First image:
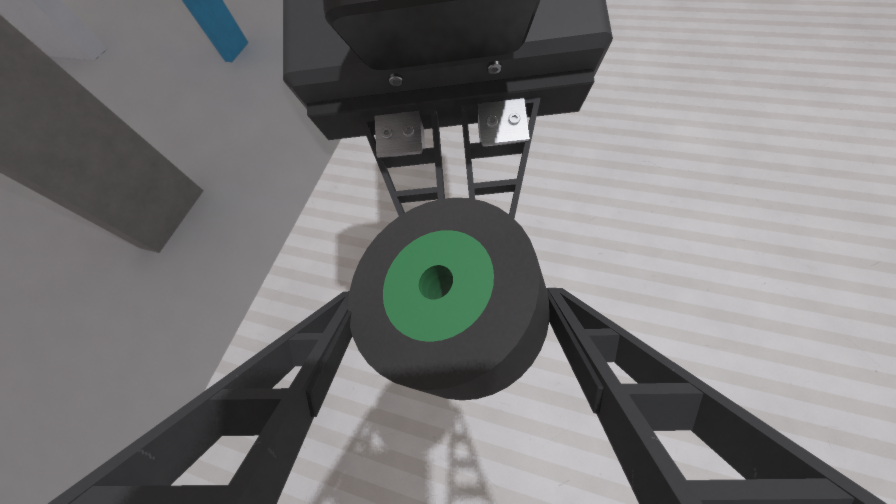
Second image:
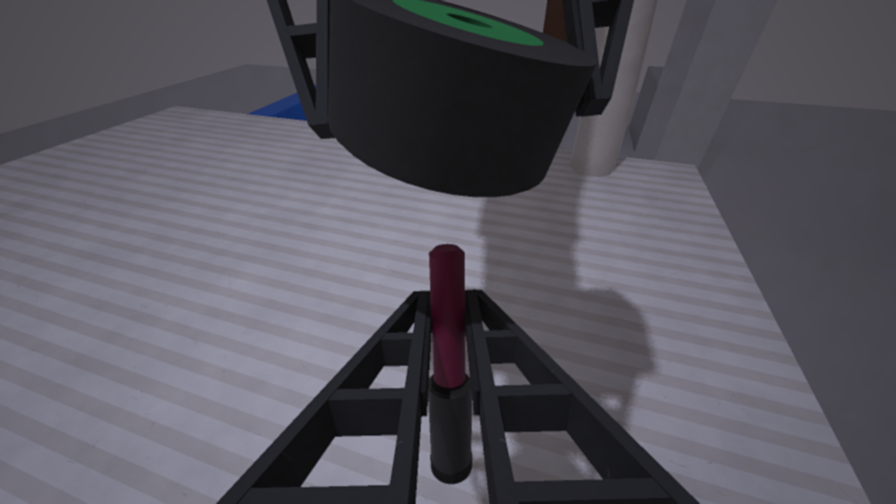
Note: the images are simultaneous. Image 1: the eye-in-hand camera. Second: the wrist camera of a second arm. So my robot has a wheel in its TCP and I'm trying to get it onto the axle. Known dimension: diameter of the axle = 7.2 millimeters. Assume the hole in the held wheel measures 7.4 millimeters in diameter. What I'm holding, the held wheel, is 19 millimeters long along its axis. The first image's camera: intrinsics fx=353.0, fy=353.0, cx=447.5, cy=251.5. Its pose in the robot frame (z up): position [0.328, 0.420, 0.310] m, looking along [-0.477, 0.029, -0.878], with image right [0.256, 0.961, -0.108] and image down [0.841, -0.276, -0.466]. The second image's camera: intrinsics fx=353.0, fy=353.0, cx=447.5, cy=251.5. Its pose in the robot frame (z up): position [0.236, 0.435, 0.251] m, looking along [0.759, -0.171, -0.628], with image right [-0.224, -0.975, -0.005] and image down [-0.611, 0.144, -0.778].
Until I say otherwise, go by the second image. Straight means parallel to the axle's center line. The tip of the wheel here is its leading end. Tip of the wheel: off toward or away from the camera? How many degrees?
Away, 20°
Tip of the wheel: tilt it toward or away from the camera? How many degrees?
Toward, 20°
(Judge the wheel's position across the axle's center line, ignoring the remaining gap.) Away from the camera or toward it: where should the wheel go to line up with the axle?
Toward it
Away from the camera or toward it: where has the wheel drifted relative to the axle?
Away from it
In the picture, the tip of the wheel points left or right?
left
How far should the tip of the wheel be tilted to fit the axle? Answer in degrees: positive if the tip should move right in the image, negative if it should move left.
+14°
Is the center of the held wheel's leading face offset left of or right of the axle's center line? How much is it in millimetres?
Left, 0.4 mm
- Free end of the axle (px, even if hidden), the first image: (464, 297)
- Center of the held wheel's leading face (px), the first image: (464, 311)
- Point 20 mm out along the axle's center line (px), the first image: (461, 295)
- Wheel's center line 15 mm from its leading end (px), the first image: (443, 289)
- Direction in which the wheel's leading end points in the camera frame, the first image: [0.34, 0.44, 0.83]
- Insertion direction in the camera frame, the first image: [0.08, 0.15, 0.99]
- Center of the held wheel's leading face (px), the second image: (441, 140)
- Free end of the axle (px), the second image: (446, 247)
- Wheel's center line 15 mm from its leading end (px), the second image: (462, 52)
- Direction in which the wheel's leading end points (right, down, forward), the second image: [-0.23, 0.75, 0.62]
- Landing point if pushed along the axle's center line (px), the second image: (444, 241)
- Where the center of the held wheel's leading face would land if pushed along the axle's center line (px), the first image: (466, 310)
